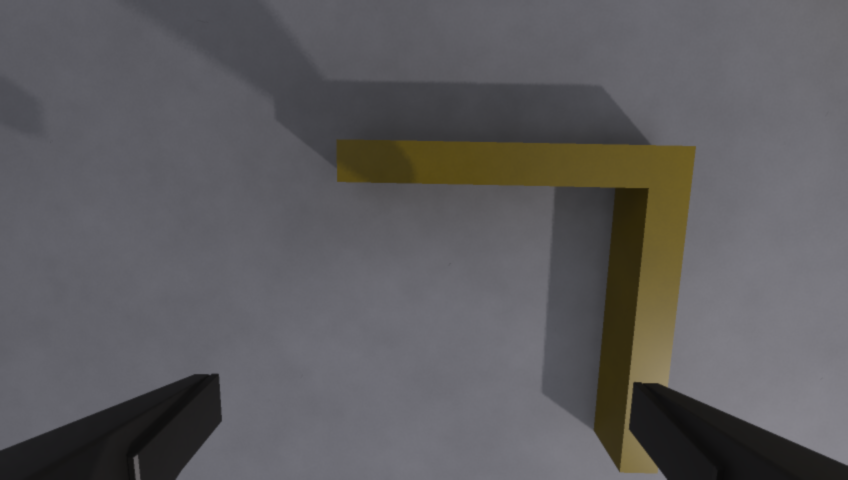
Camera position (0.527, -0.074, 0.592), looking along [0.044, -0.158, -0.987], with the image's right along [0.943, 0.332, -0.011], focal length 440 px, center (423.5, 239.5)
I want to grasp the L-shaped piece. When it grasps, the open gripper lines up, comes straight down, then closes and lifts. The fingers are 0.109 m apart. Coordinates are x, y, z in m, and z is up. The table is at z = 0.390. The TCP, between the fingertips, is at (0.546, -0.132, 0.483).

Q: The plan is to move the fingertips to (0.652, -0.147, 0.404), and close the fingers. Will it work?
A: Yes

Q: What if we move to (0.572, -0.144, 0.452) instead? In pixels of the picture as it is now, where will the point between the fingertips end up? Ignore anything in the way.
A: (485, 405)

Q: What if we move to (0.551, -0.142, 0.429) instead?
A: (429, 354)

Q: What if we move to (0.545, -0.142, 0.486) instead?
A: (409, 435)

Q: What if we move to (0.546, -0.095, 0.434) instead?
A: (460, 240)

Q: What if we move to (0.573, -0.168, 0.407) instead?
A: (456, 400)

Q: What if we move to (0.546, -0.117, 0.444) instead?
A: (440, 302)

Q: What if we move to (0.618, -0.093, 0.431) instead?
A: (639, 296)
